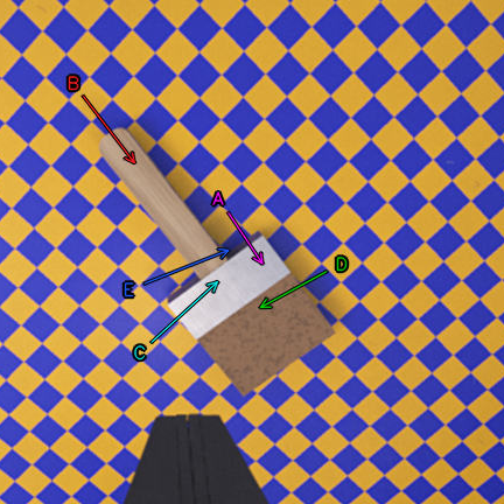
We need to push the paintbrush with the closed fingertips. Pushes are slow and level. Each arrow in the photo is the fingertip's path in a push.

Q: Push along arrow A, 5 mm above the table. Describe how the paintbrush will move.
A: It slides, and turns clockwise by about 15° (seen from above).
